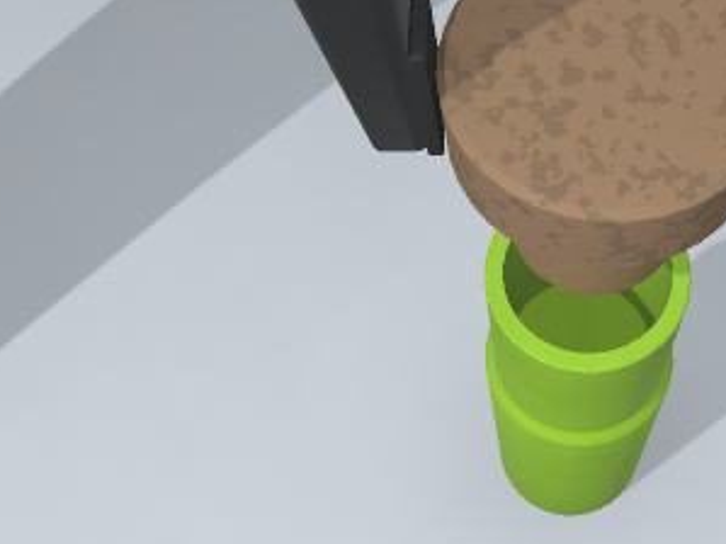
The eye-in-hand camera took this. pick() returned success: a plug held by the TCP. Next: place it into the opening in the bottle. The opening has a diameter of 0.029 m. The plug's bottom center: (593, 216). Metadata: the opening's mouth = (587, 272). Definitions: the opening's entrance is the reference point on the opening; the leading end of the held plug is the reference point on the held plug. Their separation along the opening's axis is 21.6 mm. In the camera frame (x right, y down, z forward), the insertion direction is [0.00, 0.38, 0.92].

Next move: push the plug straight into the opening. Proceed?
Yes. It's lined up and straight, so push it straight in.
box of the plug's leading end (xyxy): [509, 143, 677, 293]
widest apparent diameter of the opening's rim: 170 px
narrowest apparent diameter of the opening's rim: 155 px
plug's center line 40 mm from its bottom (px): (610, 60)
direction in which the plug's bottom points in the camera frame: [0.00, 0.38, 0.92]
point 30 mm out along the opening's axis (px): (596, 189)
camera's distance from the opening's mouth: 17.2 cm
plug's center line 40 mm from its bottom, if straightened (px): (610, 59)
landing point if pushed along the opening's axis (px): (587, 272)
